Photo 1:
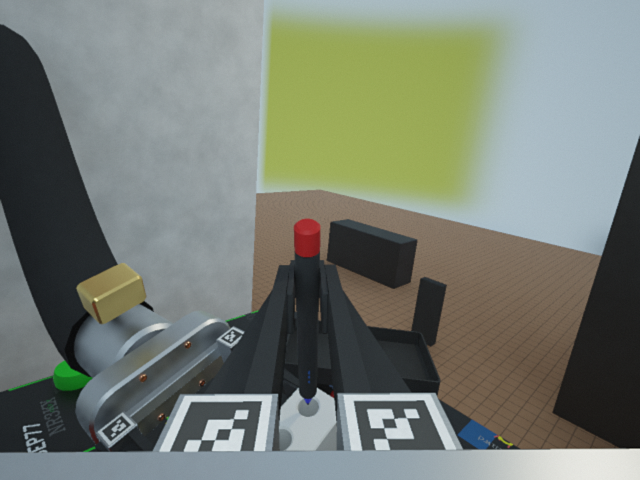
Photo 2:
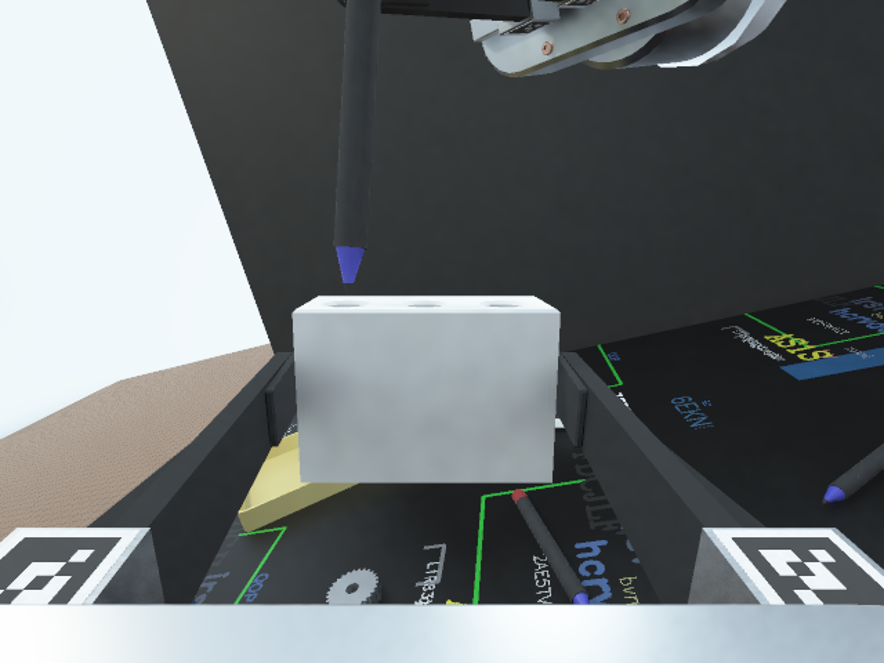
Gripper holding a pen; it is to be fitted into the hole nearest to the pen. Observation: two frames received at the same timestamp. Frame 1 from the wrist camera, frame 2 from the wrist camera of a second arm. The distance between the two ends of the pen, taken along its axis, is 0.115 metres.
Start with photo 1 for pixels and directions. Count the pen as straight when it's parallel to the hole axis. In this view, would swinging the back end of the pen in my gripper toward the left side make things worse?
No
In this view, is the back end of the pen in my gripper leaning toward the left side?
No
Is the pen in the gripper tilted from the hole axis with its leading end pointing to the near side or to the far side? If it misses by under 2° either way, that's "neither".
far side
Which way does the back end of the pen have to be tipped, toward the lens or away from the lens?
Away from the lens
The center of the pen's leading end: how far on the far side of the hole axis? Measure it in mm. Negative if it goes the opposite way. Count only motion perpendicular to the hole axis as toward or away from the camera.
-0.7
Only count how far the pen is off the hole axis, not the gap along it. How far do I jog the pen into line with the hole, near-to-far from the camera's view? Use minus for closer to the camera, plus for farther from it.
+0.7 mm
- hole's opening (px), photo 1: (308, 405)
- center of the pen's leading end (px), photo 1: (307, 404)
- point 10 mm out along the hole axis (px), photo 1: (307, 393)
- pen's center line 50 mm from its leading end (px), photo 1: (307, 345)
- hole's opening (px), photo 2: (345, 303)
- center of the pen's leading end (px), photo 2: (347, 294)
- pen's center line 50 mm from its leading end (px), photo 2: (357, 112)
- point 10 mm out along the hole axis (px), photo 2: (344, 267)
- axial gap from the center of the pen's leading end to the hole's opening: 2.5 mm
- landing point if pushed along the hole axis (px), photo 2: (348, 303)
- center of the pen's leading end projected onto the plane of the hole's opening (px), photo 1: (308, 407)
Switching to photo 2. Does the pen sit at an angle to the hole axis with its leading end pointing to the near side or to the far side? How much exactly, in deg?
near side, 6.4°
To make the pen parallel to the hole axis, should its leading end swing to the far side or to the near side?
far side
